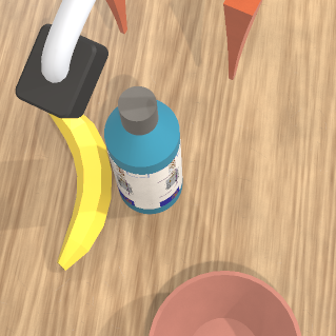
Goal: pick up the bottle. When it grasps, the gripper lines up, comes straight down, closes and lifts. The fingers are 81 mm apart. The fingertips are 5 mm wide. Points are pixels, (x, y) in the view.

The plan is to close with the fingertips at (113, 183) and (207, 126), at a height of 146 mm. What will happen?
The fingers miss it, and close on air.
